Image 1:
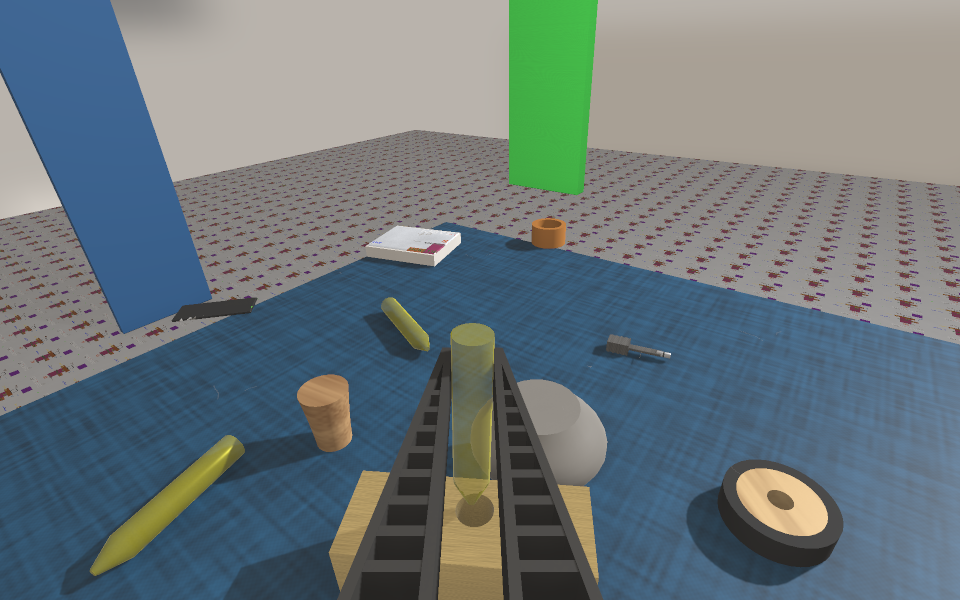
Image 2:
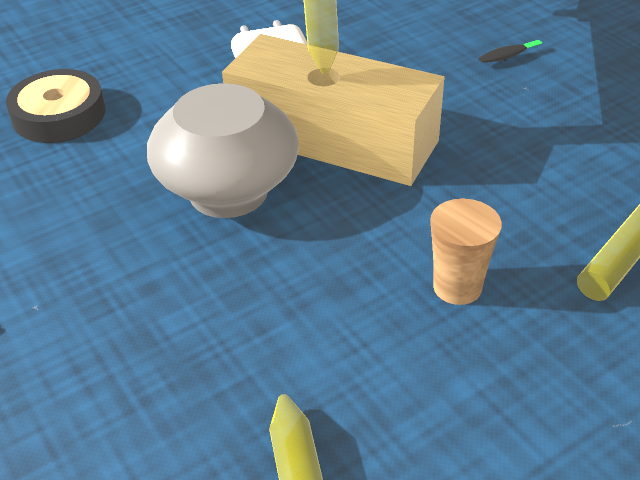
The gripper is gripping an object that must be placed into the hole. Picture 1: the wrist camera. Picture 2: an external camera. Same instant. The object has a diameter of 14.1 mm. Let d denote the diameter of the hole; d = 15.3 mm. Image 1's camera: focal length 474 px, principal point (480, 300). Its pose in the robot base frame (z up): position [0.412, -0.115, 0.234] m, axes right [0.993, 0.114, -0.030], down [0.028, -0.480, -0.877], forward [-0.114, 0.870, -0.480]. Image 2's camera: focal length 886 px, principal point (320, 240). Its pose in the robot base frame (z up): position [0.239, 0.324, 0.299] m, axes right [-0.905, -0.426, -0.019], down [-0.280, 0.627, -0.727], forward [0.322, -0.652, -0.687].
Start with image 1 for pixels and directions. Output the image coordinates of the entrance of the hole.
(474, 509)
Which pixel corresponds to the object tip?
(471, 501)
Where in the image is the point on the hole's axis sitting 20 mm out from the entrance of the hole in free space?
(472, 474)
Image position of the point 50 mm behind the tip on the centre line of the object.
(472, 400)
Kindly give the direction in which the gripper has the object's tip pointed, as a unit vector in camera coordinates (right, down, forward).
[-0.01, 0.89, 0.46]
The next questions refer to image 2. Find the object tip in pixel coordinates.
(325, 72)
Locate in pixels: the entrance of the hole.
(323, 77)
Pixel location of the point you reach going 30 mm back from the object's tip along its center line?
(320, 13)
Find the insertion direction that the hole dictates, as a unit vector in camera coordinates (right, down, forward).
[0.02, 0.73, 0.69]
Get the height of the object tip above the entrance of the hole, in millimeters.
4 mm
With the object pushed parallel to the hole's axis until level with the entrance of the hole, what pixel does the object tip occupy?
(325, 78)
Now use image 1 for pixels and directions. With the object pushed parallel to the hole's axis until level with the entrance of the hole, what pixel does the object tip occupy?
(471, 507)
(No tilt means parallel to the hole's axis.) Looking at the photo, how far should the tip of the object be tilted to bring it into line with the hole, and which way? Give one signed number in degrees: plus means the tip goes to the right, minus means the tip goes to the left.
3°
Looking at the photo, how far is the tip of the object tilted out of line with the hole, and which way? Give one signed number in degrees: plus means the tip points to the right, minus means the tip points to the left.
-3°
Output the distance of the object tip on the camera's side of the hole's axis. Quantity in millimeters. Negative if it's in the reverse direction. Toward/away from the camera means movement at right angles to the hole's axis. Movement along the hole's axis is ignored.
-1
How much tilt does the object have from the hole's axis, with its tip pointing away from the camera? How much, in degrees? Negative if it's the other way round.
-1
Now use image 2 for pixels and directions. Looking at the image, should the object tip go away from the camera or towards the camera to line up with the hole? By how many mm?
Away, 1 mm
